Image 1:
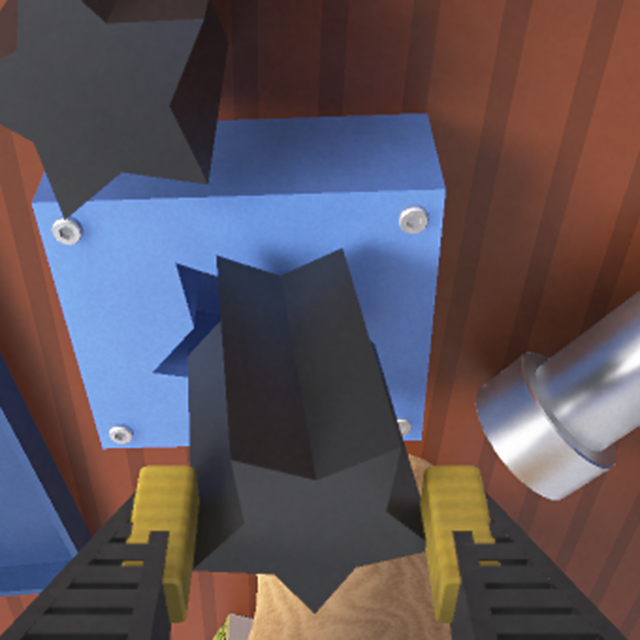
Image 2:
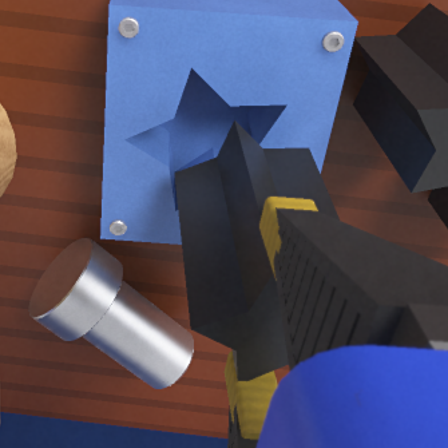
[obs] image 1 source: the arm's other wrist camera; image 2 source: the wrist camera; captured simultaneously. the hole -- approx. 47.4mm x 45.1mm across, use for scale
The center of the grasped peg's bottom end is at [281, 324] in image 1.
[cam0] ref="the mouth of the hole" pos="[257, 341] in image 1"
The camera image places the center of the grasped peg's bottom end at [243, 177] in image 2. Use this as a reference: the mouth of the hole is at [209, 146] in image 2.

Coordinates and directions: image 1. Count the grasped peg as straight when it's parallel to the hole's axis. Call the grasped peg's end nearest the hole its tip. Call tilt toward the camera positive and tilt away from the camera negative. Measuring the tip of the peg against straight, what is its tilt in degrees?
-4°
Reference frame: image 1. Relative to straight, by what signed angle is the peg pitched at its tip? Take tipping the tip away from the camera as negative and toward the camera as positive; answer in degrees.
-4°
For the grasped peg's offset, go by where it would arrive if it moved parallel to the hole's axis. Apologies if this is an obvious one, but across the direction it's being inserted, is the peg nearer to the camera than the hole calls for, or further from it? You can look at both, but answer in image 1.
nearer
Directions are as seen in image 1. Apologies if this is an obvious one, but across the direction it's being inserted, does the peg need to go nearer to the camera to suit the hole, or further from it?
further
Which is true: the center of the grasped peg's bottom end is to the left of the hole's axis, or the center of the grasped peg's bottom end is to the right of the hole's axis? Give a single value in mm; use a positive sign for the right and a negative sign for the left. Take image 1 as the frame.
4.7
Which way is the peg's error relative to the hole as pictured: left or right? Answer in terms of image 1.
Right
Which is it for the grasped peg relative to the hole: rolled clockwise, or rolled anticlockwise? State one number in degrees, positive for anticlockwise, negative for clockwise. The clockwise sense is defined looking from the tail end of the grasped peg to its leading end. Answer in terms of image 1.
-2
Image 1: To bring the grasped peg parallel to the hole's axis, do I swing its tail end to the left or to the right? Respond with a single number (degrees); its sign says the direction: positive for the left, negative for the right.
6
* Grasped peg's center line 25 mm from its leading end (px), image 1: [294, 404]
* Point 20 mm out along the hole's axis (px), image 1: [254, 406]
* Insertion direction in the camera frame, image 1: [0.00, -0.72, 0.69]
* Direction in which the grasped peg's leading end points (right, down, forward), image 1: [-0.11, -0.67, 0.73]
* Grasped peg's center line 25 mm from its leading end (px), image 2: [258, 237]
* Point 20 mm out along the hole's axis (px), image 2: [214, 181]
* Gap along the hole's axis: 7.3 mm
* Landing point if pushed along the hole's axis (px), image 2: [240, 164]
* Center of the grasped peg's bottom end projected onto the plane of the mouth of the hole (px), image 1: [281, 302]
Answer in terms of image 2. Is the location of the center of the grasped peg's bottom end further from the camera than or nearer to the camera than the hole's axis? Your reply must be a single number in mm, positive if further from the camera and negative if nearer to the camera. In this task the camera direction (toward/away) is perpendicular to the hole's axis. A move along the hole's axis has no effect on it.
8.2
